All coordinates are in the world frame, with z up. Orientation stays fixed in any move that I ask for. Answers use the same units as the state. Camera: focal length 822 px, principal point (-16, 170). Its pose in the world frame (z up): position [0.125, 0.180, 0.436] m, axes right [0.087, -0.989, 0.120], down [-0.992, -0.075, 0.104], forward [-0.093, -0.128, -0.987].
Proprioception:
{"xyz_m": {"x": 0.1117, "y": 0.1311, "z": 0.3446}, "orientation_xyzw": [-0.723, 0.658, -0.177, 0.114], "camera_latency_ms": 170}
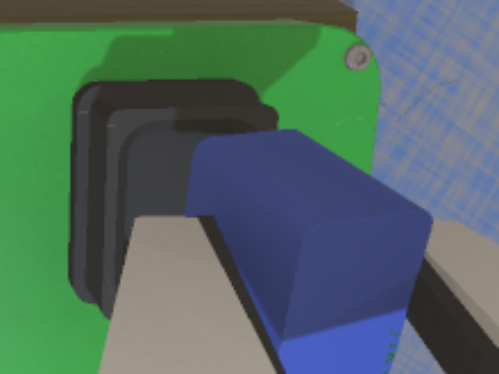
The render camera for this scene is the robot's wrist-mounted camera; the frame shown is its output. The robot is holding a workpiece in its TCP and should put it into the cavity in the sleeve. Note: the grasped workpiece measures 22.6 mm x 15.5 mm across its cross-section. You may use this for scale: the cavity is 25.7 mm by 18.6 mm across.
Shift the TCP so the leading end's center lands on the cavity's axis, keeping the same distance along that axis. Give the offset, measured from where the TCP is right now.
{"x": -0.0058, "y": -0.0013, "z": -0.0009}
